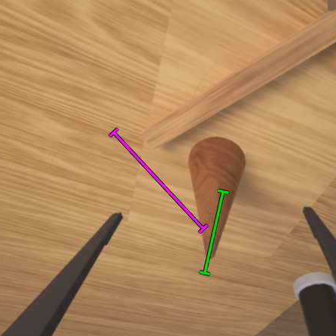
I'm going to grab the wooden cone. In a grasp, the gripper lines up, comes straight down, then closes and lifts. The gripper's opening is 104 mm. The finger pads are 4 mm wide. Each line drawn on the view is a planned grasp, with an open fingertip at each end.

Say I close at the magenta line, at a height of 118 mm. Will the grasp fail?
Yes
